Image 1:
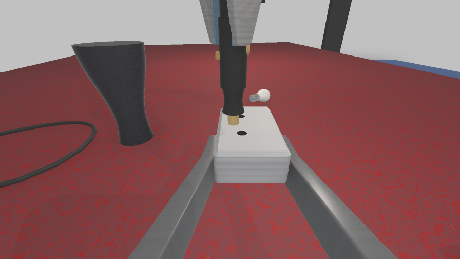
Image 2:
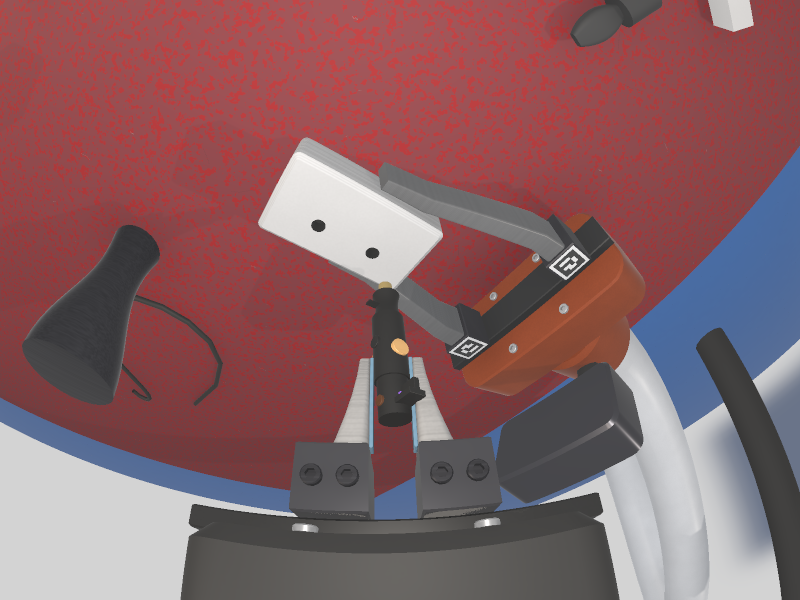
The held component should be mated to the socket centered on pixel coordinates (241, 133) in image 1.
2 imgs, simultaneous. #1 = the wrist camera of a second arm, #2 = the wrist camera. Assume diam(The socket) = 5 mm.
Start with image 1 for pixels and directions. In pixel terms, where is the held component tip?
(233, 123)
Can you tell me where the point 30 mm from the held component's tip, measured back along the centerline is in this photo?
(233, 48)
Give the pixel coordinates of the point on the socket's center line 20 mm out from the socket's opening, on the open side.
(242, 93)
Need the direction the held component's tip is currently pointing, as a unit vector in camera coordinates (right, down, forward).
[0.00, 0.88, 0.48]
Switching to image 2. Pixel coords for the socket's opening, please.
(372, 253)
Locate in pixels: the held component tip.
(385, 286)
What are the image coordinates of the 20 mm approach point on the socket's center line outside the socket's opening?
(371, 290)
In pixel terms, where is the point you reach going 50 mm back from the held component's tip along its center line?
(395, 414)
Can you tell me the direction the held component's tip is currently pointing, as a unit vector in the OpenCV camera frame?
[-0.08, -0.71, 0.70]
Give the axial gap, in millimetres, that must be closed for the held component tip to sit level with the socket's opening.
8.9 mm
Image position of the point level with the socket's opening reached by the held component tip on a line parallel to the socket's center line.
(384, 270)
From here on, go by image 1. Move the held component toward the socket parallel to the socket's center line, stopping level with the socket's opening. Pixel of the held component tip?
(233, 141)
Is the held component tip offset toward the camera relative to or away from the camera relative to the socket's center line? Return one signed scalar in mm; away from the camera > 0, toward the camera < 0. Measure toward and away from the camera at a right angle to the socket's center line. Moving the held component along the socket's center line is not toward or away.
-8.2
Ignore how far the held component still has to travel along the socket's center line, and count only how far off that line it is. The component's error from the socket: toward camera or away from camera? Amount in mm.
Toward camera, 8.2 mm.
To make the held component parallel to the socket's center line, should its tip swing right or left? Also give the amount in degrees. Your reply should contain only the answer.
0 deg
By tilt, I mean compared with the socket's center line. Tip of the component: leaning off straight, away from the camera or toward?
Away
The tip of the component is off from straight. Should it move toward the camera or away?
toward
